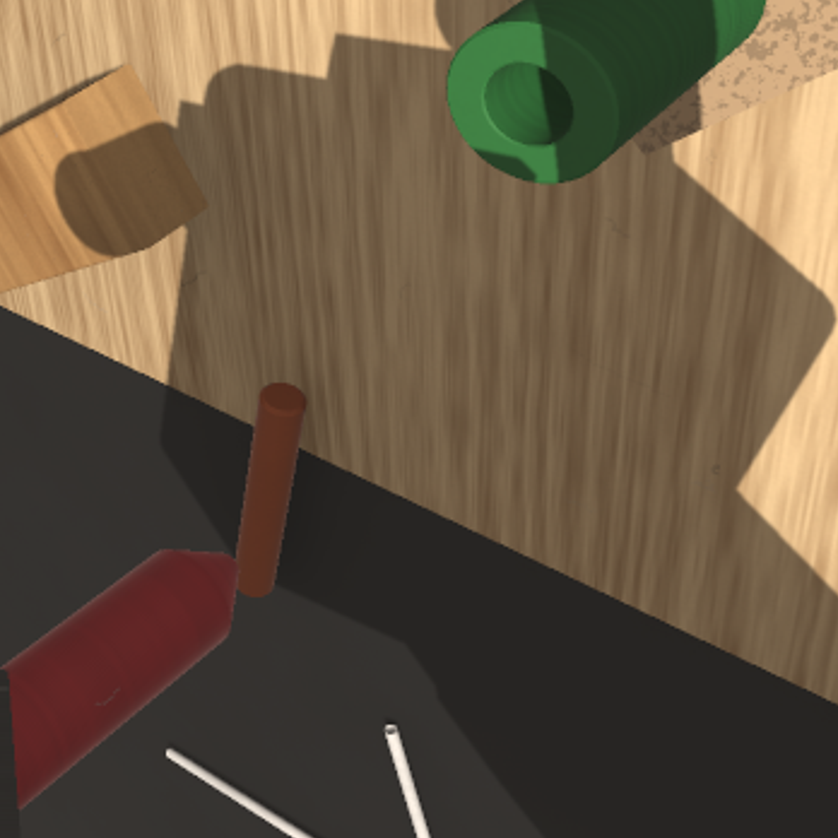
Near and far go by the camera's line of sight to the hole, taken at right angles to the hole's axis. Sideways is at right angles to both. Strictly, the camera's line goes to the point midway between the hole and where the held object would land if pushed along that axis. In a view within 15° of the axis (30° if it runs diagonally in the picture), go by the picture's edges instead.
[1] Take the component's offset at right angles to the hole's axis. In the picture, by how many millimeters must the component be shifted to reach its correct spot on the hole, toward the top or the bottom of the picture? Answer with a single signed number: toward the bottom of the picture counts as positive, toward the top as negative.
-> -14.2 mm
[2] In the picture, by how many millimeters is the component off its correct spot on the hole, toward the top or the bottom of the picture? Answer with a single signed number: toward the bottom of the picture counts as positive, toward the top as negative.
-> +14.2 mm
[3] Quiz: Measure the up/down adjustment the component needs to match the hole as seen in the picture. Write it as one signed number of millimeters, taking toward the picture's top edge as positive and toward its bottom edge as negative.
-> +14.2 mm
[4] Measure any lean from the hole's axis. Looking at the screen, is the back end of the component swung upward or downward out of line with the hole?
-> upward
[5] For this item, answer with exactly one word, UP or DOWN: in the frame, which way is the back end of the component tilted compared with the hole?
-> UP
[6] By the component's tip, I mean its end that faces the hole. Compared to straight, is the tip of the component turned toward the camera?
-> No
